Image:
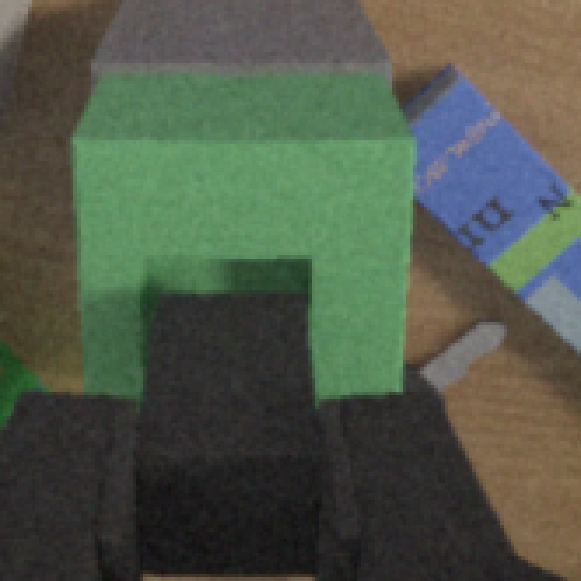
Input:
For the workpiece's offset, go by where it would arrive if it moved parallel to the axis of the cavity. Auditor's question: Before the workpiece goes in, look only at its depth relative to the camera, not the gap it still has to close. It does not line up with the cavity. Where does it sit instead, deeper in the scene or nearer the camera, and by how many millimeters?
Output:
Deeper in the scene, 1.5 mm
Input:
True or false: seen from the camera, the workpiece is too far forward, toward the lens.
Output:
False
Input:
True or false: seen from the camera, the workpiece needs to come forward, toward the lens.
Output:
True
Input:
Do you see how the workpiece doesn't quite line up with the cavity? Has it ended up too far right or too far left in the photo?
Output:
It's ended up too far right.
